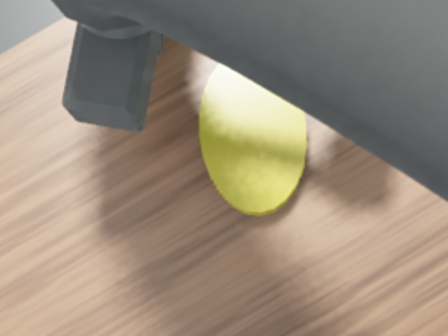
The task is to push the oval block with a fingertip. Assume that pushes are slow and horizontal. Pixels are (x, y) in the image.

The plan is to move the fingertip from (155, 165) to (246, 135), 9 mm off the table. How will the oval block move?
It slides along with almost no turn.
